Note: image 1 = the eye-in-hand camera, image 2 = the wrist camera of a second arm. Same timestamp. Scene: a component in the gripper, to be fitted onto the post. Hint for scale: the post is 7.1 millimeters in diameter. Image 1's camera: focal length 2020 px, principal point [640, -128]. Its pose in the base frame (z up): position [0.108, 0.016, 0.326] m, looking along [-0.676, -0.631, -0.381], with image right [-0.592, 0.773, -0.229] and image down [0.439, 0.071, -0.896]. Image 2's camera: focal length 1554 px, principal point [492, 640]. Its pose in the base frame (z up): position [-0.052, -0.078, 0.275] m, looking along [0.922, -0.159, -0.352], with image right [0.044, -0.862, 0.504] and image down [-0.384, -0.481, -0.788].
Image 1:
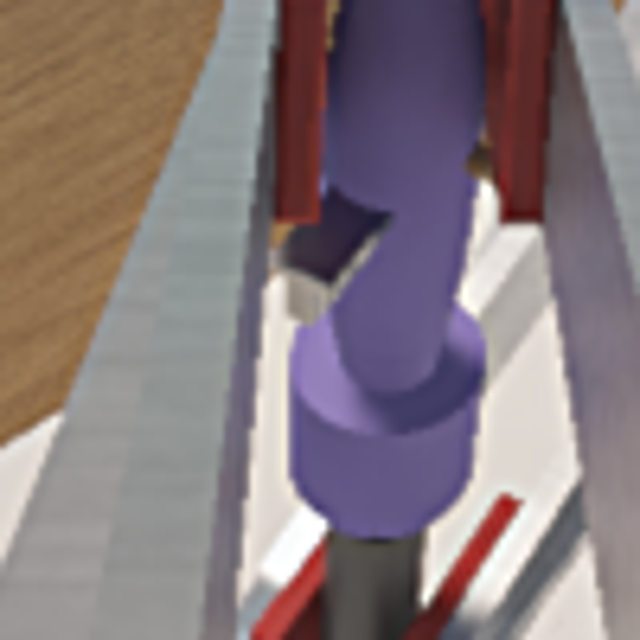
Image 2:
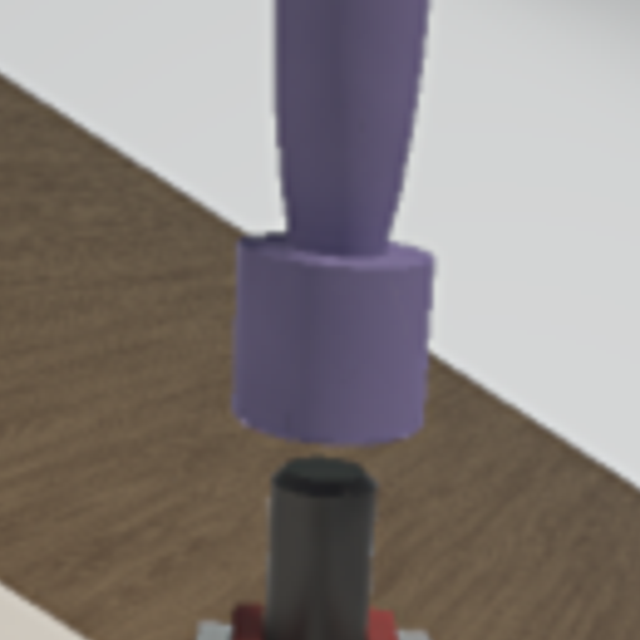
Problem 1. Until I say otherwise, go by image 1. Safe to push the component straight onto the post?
Yes. It's lined up and straight, so slide it straight on.
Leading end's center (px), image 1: [381, 459]
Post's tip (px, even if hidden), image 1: [379, 489]
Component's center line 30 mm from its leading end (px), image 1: [402, 137]
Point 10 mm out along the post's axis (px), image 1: [385, 395]
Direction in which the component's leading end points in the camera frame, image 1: [-0.12, 0.78, 0.61]
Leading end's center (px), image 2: [327, 419]
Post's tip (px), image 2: [325, 468]
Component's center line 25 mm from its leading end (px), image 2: [351, 4]
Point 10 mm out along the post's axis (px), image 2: [333, 315]
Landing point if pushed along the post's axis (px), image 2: [325, 468]
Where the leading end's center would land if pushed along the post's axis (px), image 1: [379, 489]
